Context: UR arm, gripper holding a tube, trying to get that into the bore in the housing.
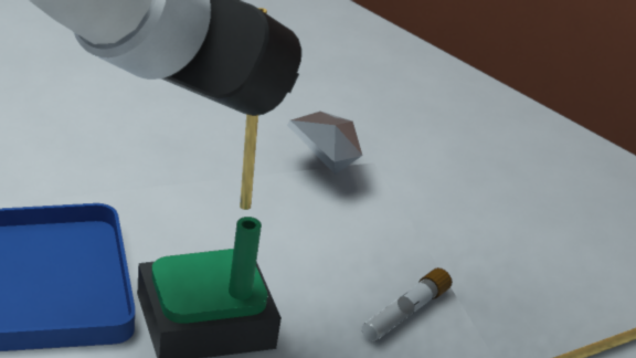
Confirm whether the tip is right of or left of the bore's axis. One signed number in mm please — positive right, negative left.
-3
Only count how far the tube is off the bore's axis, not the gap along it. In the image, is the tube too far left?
Yes
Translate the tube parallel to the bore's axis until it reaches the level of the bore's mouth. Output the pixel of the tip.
(245, 207)
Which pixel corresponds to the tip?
(245, 206)
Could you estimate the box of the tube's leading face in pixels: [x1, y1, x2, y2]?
[239, 203, 251, 209]
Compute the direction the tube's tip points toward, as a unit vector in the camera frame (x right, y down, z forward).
[0.02, 0.80, 0.60]
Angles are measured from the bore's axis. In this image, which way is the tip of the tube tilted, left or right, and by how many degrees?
Right, 2 degrees
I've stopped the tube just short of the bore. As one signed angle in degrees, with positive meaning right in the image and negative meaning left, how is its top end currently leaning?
-2°
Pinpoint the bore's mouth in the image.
(249, 224)
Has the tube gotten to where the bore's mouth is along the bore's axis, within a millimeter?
Yes
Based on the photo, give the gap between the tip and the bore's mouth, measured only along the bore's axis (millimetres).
0 mm
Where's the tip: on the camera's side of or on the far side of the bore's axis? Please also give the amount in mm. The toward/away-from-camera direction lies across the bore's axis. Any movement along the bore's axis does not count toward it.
Far side, 15 mm
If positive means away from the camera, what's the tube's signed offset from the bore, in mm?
+15 mm
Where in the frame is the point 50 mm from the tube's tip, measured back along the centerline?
(251, 128)
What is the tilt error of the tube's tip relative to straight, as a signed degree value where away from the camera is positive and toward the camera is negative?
-6°
